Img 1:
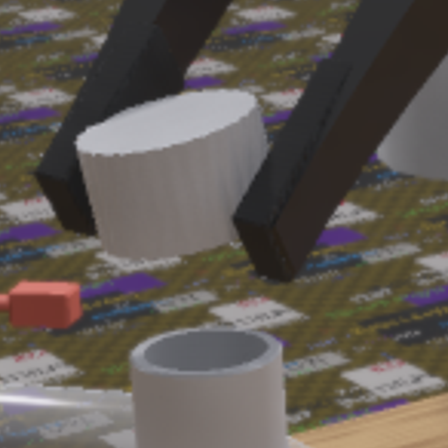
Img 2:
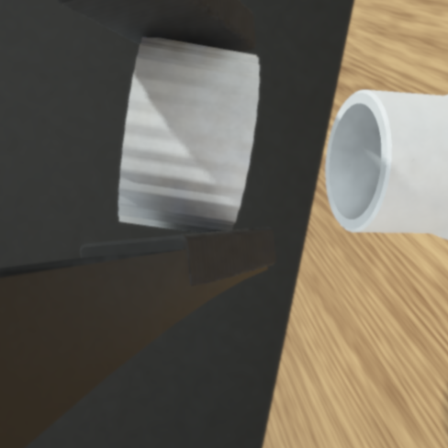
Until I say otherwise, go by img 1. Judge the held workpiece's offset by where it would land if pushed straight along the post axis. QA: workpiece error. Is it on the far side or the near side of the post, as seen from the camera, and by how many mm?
Far side, 1 mm
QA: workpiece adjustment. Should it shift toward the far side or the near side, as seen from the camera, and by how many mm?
Near side, 1 mm
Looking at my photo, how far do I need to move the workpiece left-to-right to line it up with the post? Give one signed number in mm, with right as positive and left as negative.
+1 mm
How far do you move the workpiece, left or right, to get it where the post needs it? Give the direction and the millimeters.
1 mm right
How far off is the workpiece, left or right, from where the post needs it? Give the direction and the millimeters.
1 mm left
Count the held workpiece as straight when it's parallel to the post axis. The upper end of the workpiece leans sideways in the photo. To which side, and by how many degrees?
Left, 10°
